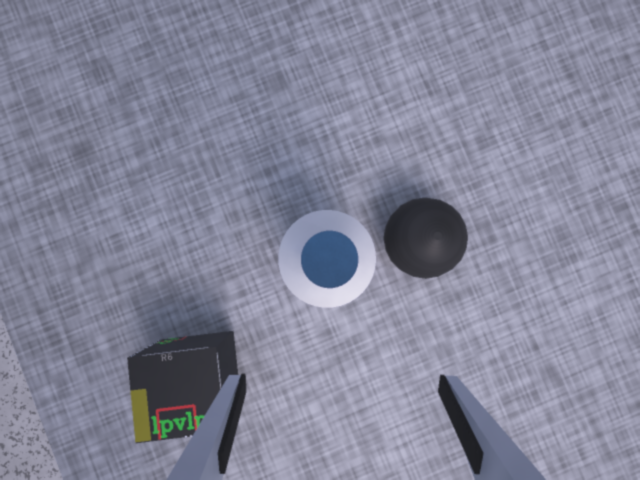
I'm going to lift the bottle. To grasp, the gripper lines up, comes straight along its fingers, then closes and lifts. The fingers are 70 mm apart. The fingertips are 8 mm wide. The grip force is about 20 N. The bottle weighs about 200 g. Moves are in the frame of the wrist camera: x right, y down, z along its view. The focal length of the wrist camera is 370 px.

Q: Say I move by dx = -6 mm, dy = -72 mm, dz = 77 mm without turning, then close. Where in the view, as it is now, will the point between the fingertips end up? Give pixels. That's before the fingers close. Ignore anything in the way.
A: (323, 204)

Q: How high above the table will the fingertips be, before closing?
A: 103 mm

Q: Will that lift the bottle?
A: No.
